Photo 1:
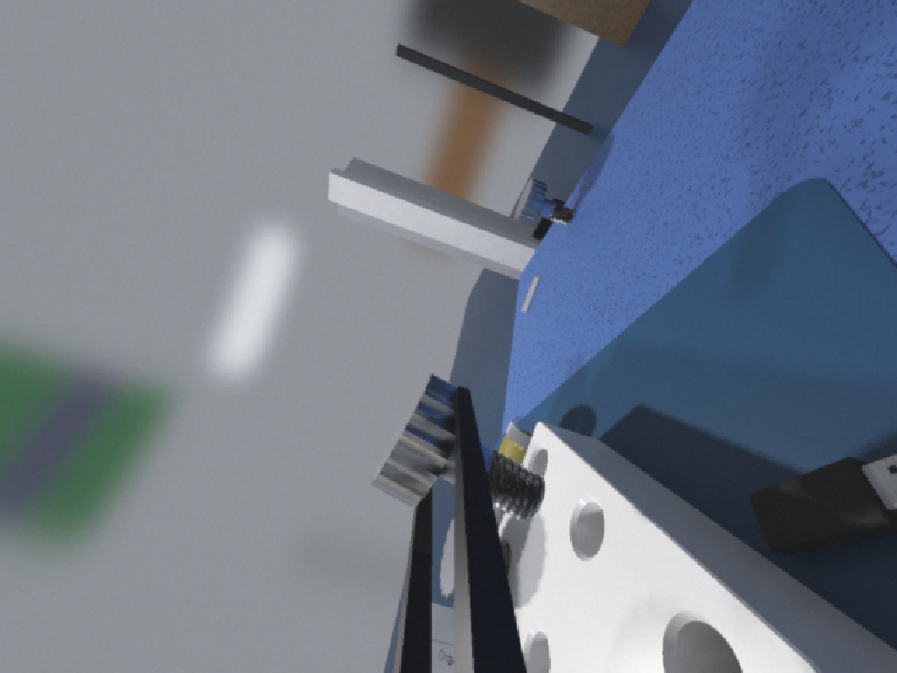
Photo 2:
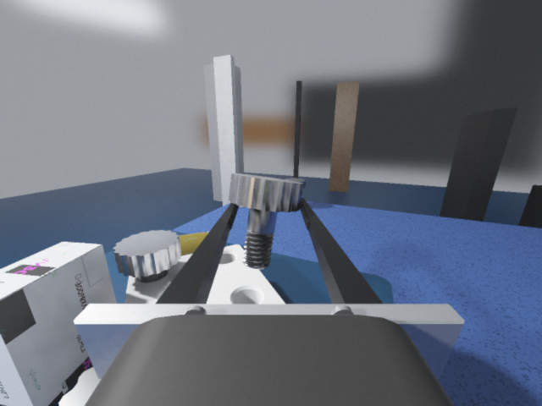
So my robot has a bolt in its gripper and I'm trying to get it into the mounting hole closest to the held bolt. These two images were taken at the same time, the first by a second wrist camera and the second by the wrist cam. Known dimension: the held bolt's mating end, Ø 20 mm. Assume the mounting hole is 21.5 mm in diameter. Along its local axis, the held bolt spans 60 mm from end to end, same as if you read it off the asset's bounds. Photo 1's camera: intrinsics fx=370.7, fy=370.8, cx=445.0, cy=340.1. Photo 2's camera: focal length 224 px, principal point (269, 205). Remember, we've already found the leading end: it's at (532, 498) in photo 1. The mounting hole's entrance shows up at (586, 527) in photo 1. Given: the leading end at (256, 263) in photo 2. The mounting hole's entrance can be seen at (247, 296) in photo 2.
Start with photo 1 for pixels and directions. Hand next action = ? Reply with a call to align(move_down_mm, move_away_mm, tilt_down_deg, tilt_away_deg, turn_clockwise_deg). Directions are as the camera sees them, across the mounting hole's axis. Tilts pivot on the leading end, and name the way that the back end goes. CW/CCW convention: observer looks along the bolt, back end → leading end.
align(4.6, 5.3, 11, 1, 0)
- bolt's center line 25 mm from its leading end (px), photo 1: (479, 469)
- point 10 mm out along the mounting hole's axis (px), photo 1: (564, 520)
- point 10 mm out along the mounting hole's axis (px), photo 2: (246, 284)
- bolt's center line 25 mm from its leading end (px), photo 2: (260, 229)
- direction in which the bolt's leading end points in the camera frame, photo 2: [-0.14, 0.98, 0.15]
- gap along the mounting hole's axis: 27.9 mm
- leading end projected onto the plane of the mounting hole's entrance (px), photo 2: (256, 296)
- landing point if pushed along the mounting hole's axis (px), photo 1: (594, 517)
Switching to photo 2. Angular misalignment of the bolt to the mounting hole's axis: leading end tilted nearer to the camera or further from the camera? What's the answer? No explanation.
nearer
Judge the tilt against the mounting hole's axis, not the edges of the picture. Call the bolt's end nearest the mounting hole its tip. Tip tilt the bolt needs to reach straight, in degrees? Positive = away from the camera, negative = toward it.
+7.6°
